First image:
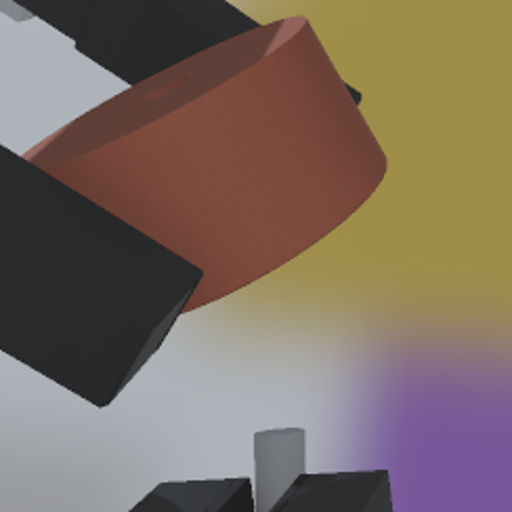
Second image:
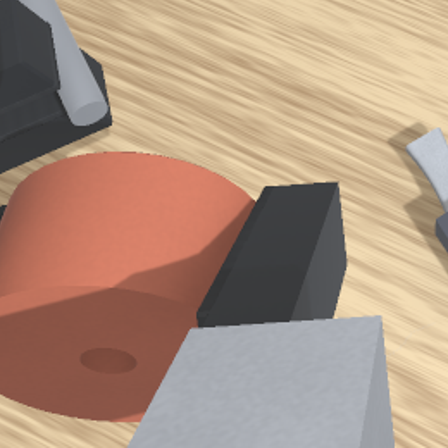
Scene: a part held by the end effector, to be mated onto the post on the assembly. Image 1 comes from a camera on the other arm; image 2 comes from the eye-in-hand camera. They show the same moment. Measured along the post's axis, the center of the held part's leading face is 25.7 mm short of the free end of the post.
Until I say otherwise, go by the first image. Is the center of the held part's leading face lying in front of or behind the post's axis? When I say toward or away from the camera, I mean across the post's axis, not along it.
Behind
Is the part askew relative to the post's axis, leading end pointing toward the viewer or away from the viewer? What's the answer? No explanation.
Away
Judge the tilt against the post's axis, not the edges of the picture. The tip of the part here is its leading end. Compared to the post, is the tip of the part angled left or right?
Right.
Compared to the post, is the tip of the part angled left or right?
Right.
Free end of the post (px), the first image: (279, 431)
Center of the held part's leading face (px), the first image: (252, 232)
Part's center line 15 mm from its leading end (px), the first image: (187, 132)
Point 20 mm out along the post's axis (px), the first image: (275, 274)
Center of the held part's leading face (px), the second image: (143, 229)
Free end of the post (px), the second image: (89, 113)
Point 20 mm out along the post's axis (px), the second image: (135, 207)
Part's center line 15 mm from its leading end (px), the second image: (119, 320)
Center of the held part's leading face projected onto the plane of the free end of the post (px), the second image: (83, 105)
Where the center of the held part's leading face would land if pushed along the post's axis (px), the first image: (257, 431)
